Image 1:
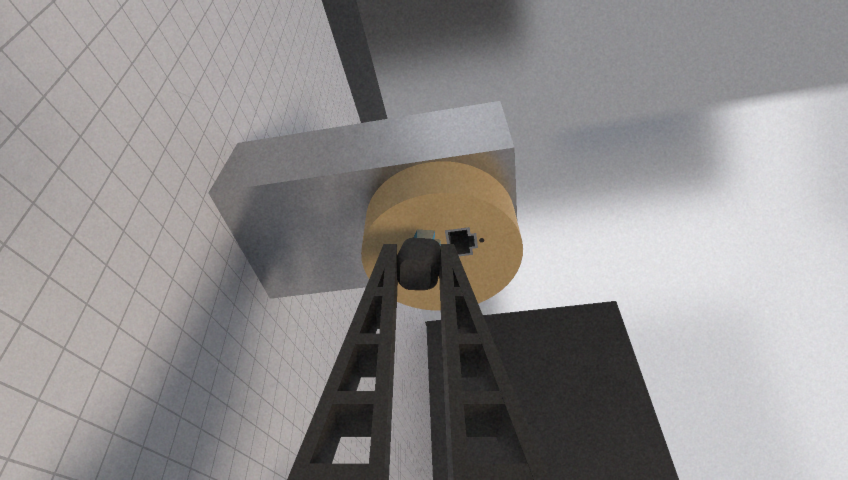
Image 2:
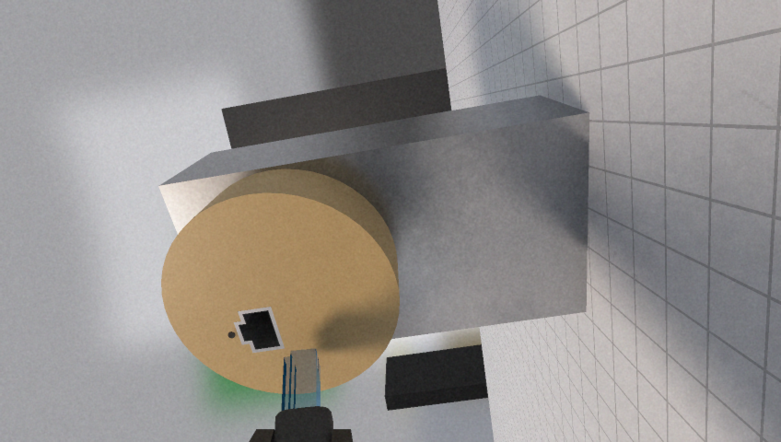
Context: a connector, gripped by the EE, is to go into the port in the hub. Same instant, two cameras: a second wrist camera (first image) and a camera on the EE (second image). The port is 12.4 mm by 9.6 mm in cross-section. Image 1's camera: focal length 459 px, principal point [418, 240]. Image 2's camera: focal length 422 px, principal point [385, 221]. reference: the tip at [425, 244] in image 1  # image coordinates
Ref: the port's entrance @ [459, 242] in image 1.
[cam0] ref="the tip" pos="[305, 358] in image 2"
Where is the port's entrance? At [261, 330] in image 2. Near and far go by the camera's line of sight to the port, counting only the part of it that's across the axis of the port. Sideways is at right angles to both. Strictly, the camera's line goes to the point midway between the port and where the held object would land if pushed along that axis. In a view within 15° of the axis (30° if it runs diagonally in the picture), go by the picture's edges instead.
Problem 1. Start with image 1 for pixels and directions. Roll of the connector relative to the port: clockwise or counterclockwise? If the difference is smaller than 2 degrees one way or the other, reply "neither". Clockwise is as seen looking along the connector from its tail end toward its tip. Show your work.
Across its tip, its midline runs from [413, 244] to [437, 245]
Matched to the port, that would run from [413, 246] to [437, 243]
So it's rolled about 10° clockwise
So: Clockwise

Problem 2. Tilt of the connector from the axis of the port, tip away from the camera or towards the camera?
Away

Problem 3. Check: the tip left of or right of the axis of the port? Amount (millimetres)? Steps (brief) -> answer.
Tip at [425, 244], port at [459, 242]
Gap along the axis ≈ 6.2 mm
Pushed straight in, it lands at [425, 233]
Its miss has a component of 33.2 px left
Scale that way ≈ 2.61 px/mm
Offset = 33.2 / 2.61 = 12.7 mm
So: 12.7 mm left

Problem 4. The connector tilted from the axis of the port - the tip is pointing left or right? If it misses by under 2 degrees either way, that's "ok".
Right

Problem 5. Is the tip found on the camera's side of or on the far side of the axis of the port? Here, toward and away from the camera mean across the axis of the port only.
Camera's side
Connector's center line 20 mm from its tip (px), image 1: [419, 262]
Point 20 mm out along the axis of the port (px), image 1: [463, 280]
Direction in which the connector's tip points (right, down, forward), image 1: [0.11, -0.28, 0.95]
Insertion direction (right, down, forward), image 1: [0.00, -0.66, 0.75]
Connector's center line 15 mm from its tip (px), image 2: [305, 416]
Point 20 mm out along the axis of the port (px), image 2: [238, 383]
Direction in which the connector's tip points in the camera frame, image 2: [-0.11, -0.74, 0.66]
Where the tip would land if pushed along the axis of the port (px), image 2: [309, 343]

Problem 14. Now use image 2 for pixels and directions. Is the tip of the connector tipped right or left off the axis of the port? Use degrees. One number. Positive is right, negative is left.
-15

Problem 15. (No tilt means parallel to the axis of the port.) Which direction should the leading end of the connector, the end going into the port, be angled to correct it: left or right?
right

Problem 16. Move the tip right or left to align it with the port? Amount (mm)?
13.9 mm left
